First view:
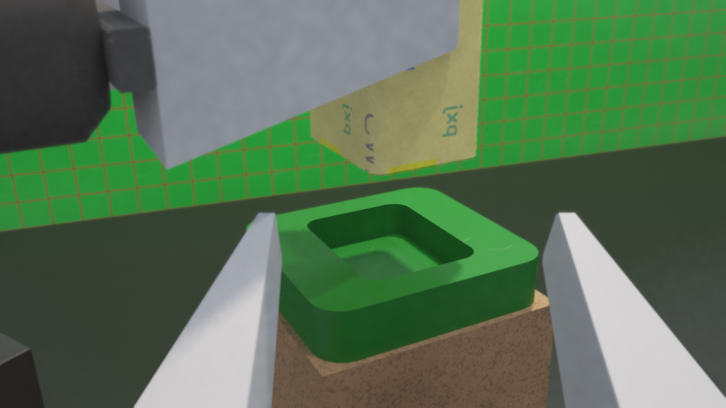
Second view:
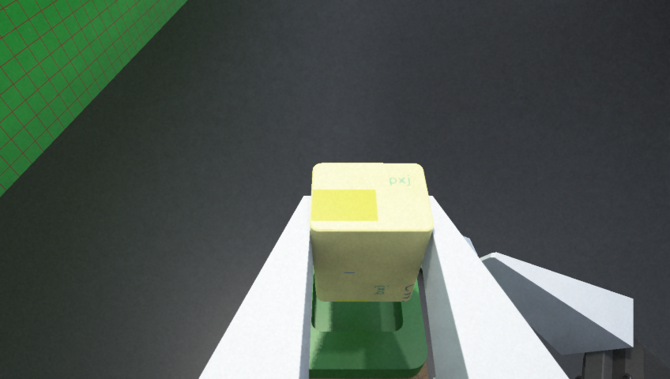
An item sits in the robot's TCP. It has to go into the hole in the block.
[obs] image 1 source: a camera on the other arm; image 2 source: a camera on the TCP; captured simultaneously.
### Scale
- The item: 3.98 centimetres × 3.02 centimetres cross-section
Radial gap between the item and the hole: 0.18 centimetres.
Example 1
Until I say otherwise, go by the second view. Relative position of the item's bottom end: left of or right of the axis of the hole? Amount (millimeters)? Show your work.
Bottom at [362, 269], hole at [356, 297]
Gap along the axis ≈ 27.2 mm
Pushed straight in, it lands at [359, 297]
Its miss has a component of 3.3 px right
Scale that way ≈ 2.04 px/mm
Offset = 3.3 / 2.04 = 1.6 mm
Final answer: Right, 1.6 mm

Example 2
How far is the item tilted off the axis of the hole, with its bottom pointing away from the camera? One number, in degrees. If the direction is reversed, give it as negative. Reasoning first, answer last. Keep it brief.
If it were straight, the item would be seen about 30° from end-on
It's seen about 30° from end-on
Its tail end leans 30 - 30 = 0°
Final answer: 0

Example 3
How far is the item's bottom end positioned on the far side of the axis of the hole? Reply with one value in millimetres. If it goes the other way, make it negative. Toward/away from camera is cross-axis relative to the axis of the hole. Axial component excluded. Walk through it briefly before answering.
The second view: bottom at [362, 269], hole at [356, 297]
The first view: bottom at [389, 146], hole at [386, 237]
Let g be the gap along the axis, d the offset away from the second view's camera, and s the offset to the right in the second view
s ≈ 1.6 mm
In the second view it looks 12.0 mm out along the axis: 0.43 g + 0.9 d - 0.01 s = 12.0
In the first view it looks 24.1 mm out along the axis: 0.91 g + 0.16 d - 0.39 s = 24.1
Solving: g = 27.1 mm, d = 0.4 mm
Final answer: +0.4
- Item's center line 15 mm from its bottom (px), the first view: [389, 90]
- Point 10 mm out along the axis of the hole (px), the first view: [386, 204]
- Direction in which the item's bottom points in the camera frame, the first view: [0.02, 0.93, 0.38]
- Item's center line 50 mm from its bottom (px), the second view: [369, 196]
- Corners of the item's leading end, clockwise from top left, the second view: [319, 241], [402, 241], [410, 300], [317, 300]
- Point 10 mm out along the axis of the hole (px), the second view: [357, 287]
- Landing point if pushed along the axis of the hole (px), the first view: [389, 239]
